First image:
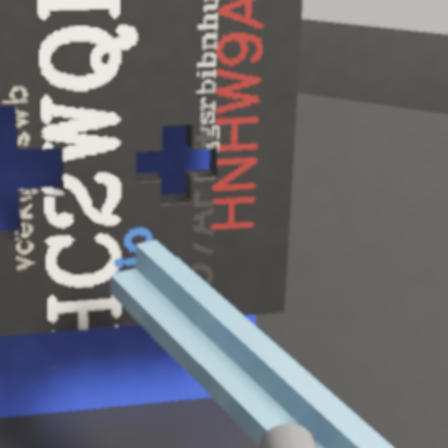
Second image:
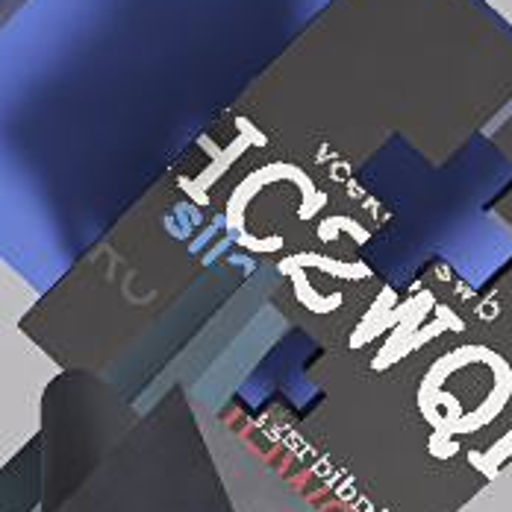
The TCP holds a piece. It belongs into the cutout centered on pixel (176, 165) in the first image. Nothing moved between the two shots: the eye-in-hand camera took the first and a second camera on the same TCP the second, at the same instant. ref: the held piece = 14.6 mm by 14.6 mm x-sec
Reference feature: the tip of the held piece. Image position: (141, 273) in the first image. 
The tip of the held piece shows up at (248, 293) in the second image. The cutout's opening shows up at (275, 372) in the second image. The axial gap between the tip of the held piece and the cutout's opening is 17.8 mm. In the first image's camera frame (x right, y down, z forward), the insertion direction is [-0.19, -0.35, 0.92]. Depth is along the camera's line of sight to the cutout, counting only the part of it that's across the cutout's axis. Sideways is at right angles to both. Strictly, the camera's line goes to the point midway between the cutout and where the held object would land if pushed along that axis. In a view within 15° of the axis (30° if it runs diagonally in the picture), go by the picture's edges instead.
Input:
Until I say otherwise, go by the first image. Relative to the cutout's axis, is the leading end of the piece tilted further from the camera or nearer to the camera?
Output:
nearer
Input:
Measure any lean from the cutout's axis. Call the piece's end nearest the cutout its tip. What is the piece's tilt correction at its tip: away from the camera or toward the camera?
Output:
The tip needs 16° away from the camera.
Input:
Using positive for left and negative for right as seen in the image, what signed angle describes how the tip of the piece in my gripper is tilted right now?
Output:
14°
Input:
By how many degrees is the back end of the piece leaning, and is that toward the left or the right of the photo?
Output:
14°, toward the right.
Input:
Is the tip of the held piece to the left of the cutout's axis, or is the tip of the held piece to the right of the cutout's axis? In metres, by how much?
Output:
left, 0.0161 m
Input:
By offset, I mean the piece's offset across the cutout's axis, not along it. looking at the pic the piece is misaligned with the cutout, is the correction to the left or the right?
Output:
to the right
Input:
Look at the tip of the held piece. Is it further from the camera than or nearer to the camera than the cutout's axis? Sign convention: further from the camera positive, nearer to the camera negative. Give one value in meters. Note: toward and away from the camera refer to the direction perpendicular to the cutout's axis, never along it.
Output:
0.0089
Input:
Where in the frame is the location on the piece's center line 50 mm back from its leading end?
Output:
(303, 426)
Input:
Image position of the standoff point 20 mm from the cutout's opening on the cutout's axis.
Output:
(199, 200)
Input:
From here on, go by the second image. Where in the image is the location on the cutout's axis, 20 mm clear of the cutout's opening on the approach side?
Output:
(274, 414)
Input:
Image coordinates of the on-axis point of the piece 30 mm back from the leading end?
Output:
(168, 381)
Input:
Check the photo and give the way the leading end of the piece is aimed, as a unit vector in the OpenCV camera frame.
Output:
[0.46, -0.24, 0.85]
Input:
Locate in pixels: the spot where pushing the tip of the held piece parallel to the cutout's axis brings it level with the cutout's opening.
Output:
(252, 264)
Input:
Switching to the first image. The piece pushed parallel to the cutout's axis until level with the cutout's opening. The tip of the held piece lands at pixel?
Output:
(126, 237)
